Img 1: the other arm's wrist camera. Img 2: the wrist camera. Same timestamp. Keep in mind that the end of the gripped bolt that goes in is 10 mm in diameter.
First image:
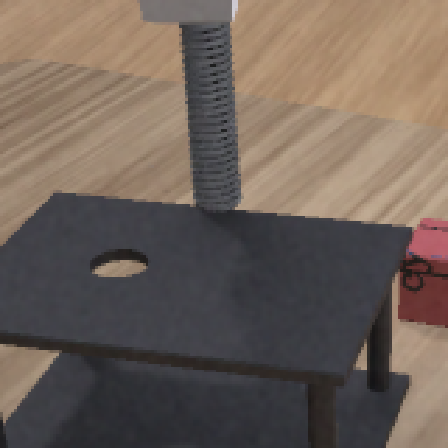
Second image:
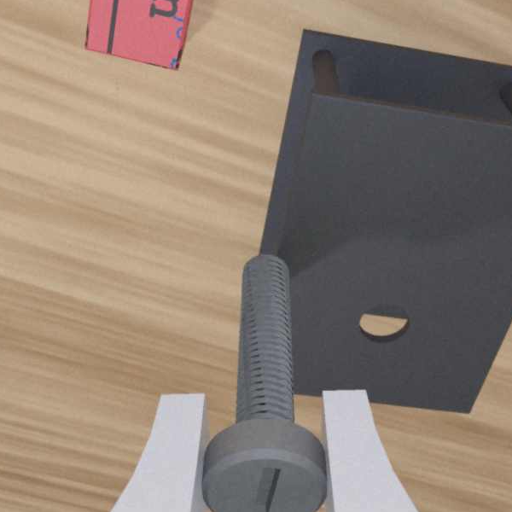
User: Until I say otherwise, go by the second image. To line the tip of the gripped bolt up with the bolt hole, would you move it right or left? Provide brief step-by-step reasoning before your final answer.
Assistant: Tip at (265, 271), bolt hole at (384, 323)
Gap along the axis ≈ 0.2 mm
Pushed straight in, it lands at (265, 271)
Its miss has a component of 112.7 px left
Scale that way ≈ 4.58 px/mm
Offset = 112.7 / 4.58 = 24.6 mm
Final answer: Right

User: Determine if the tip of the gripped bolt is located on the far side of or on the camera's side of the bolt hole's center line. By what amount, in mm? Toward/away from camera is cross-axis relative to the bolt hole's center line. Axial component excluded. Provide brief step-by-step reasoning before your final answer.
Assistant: The second image: tip at (265, 271), bolt hole at (384, 323)
The first image: tip at (217, 202), bolt hole at (119, 263)
Let g be the gap along the axis, d the offset away from the second image's camera, and s the offset to the right in the second image
s ≈ -24.6 mm
In the second image it looks -15.4 mm out along the axis: 0.66 g + 0.74 d + 0.08 s = -15.4
In the first image it looks 21.3 mm across the axis (right is positive): -0.99 d - 0.14 s = 21.3
Solving: g = -0.1 mm, d = -18.0 mm
Final answer: 18.0 mm to the camera's side
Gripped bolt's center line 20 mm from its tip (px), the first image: (211, 108)
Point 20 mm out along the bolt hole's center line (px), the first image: (106, 164)
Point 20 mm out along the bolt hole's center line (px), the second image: (397, 388)
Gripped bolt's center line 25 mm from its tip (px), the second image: (265, 352)
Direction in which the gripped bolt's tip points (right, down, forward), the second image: [-0.03, -0.56, 0.83]
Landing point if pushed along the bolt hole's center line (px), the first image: (217, 203)
